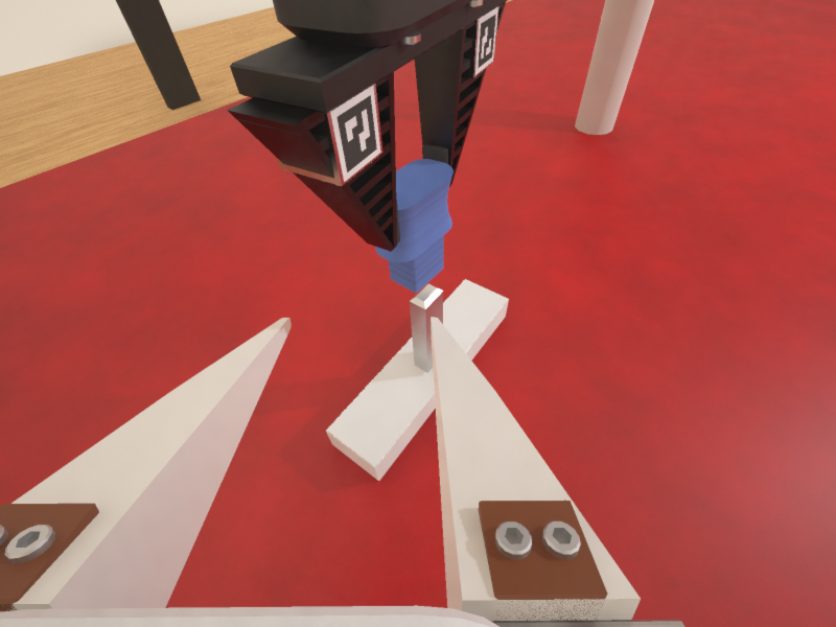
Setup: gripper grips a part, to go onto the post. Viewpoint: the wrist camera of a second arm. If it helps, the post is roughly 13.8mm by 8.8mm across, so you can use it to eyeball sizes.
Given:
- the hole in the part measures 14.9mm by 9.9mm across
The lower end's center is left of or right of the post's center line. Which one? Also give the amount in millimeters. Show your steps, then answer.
Lower end at (417, 273), post at (426, 292)
Gap along the axis ≈ 11.9 mm
Pushed straight on, it lands at (418, 293)
Its miss has a component of 7.8 px left
Scale that way ≈ 2.26 px/mm
Offset = 7.8 / 2.26 = 3.5 mm
Answer: left, 3.5 mm
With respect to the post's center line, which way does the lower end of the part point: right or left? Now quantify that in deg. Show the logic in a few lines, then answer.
Lower end at (417, 273)
30 mm back along its center line: (413, 213)
If it were straight, that would be at (414, 212)
The difference has a component of 1.0 px left
At about 2.75 px/mm, that's 1.0 / 2.75 = 0.4 mm
Its upper end leans asin(0.4 / 30) = 1° that way, so its lower end points right
Answer: right, 1°
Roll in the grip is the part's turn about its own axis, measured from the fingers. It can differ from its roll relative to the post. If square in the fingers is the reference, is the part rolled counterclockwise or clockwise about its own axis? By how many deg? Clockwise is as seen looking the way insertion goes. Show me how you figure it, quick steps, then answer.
Across its lower end, its midline runs from (404, 266) to (430, 280)
Square in the fingers, that would run from (402, 268) to (432, 278)
So it's rolled about 10° clockwise
Answer: clockwise, 10°
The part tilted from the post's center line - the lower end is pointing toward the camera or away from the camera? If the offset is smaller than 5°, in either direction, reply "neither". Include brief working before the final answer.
If it were straight, the part would be seen about 47° from end-on
It's seen about 47° from end-on
Its upper end leans 47 - 47 = 0°
Answer: neither
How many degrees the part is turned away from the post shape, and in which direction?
3° clockwise
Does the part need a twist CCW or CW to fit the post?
It needs a 3° twist CCW.
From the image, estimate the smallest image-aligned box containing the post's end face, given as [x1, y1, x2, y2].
[415, 284, 437, 301]
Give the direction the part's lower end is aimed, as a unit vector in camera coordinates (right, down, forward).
[0.05, 0.65, 0.76]
